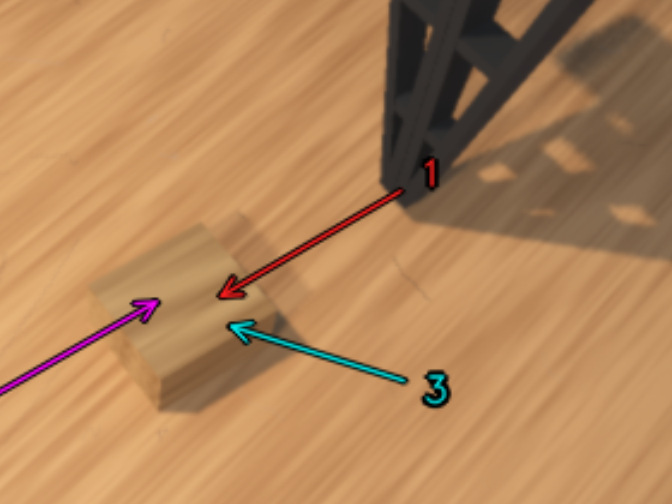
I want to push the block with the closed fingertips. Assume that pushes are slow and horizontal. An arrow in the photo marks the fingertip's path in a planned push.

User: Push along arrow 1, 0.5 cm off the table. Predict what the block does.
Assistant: It slides along with almost no turn.
